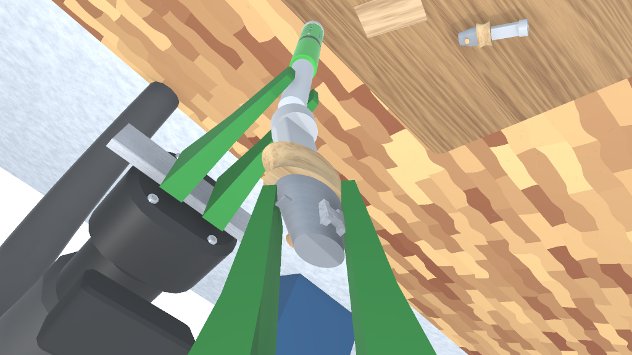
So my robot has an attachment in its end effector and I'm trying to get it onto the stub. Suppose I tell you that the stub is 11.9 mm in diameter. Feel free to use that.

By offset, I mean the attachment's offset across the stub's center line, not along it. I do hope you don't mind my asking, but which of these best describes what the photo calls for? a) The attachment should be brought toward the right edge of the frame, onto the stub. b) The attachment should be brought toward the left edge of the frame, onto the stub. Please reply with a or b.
b
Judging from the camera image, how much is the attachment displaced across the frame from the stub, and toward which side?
1.9 mm toward the right
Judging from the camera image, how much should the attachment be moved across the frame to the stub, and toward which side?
1.9 mm toward the left
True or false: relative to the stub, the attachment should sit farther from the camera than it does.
True
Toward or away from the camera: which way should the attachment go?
Away from the camera
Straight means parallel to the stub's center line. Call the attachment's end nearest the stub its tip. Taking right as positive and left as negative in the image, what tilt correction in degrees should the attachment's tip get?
11°
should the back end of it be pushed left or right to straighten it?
left
